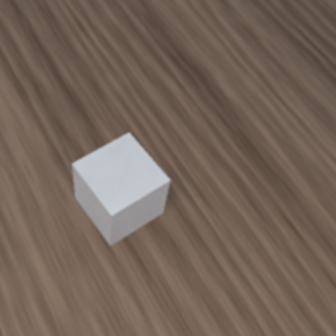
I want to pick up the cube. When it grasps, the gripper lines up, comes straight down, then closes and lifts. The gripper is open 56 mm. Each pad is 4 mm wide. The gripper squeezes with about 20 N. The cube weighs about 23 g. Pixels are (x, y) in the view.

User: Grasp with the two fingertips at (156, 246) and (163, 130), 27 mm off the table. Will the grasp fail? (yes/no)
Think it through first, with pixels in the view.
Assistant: Way in: clear.
The fingers overlap it by 2 mm from their tips.
They meet a corner or a slope.
That's too steep for friction to hold.
Answer: yes
